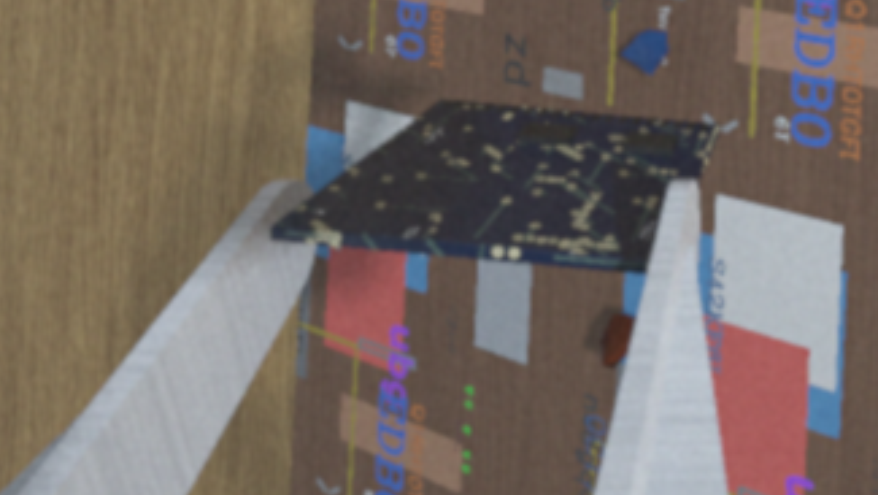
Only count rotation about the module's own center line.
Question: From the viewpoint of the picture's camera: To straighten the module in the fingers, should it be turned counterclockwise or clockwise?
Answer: counterclockwise

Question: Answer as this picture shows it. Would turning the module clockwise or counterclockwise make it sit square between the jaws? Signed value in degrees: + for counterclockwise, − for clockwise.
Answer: 5

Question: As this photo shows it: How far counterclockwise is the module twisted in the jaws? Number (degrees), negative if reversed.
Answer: -5

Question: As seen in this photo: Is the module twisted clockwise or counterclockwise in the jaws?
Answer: clockwise
